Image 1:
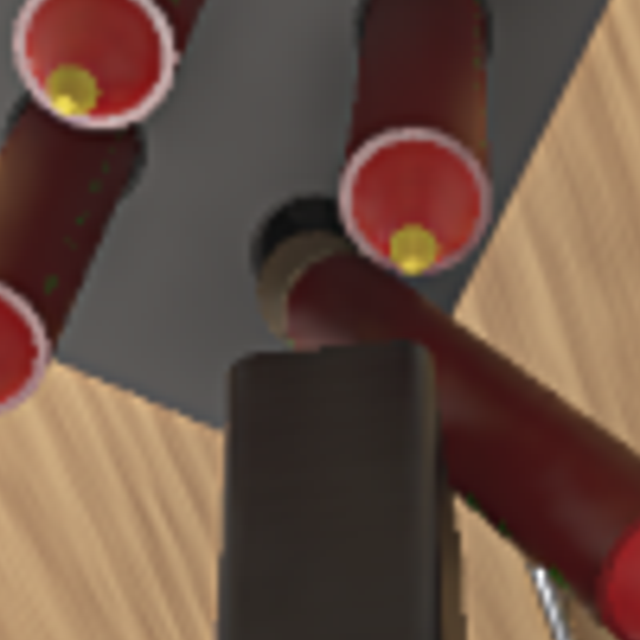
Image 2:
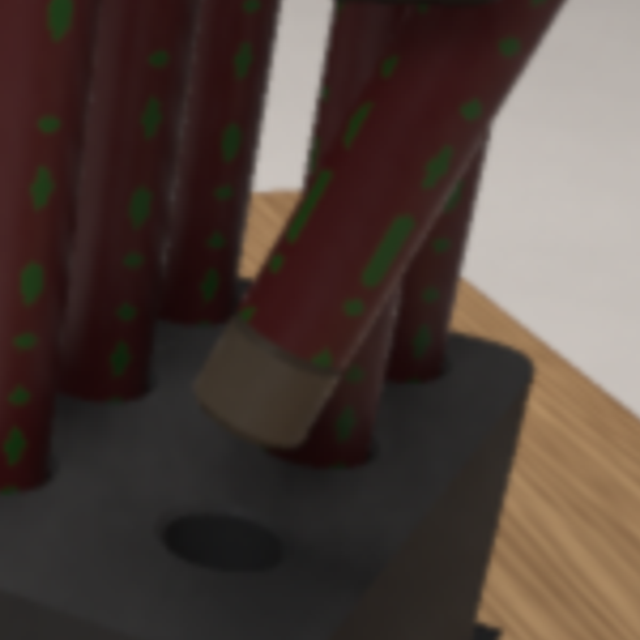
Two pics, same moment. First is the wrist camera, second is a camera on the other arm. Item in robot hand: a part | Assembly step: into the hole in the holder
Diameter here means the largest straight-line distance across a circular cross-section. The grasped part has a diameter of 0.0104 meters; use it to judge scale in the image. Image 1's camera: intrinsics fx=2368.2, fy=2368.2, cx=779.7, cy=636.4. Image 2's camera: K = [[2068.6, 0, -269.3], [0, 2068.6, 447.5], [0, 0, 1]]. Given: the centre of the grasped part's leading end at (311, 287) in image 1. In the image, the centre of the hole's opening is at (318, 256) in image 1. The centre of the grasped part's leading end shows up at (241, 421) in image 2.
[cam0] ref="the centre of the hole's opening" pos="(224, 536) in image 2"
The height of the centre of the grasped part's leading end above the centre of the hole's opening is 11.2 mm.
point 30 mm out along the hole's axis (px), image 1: (299, 371)
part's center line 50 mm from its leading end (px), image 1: (523, 459)
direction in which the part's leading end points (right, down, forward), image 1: [-0.46, -0.36, 0.81]
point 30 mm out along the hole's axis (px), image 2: (275, 224)
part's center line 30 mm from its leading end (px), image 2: (420, 116)
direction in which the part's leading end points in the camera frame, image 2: [-0.38, 0.82, 0.42]
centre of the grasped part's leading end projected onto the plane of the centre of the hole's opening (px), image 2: (223, 531)
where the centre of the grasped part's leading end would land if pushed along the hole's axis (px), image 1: (318, 247)
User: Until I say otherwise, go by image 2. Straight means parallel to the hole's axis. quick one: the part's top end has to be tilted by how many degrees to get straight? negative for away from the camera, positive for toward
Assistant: +7°
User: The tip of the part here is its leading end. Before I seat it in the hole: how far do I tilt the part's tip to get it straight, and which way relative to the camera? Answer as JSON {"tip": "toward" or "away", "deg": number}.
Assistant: {"tip": "away", "deg": 7}
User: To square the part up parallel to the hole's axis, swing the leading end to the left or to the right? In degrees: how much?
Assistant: right, 20 degrees
